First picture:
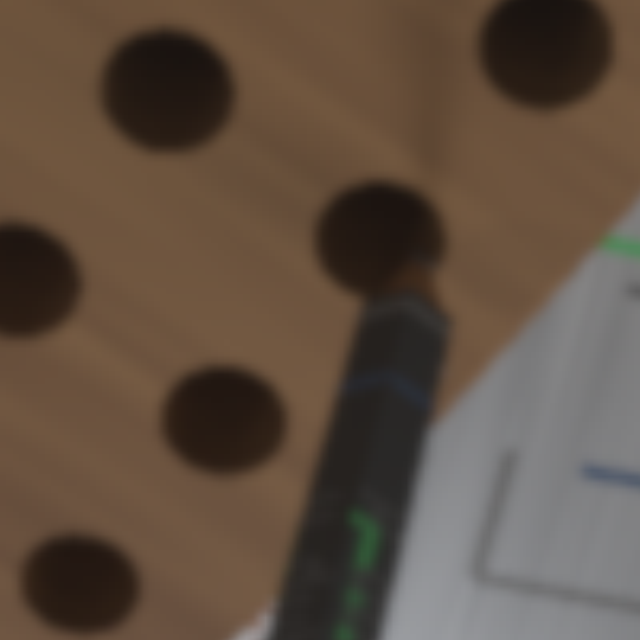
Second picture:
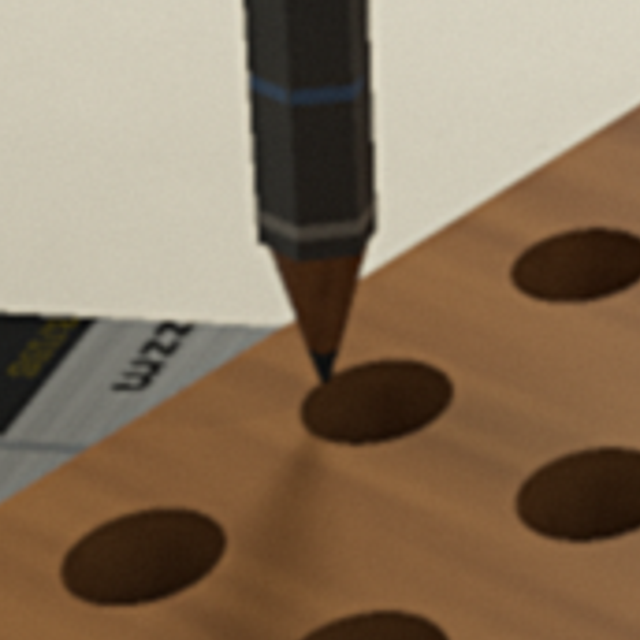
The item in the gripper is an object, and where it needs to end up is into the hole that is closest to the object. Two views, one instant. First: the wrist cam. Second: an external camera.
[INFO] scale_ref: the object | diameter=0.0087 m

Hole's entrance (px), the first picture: (380, 241)
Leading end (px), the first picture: (423, 257)
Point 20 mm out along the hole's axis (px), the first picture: (379, 352)
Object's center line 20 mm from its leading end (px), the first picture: (389, 391)
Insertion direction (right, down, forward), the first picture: [0.12, -0.41, 0.90]
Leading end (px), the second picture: (324, 379)
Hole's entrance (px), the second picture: (377, 401)
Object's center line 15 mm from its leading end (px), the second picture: (315, 194)
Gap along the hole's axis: 2 mm
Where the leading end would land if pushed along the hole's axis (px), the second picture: (329, 399)
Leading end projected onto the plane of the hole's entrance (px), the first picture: (422, 247)

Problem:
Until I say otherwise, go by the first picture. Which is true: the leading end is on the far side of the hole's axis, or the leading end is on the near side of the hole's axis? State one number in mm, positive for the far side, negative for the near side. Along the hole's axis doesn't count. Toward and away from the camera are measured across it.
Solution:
1

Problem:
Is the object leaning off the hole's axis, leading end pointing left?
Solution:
No

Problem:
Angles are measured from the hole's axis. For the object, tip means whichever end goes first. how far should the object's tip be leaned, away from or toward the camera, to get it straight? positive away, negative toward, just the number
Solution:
+6°

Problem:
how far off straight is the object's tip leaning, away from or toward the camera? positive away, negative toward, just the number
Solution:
-6°

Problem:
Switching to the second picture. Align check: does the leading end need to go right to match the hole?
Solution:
Yes

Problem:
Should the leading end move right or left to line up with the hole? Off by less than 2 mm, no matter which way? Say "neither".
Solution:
Right

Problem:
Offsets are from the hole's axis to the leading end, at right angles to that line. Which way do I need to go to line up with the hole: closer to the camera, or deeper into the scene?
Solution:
Closer to the camera.

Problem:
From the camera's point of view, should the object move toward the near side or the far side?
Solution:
Toward the near side.
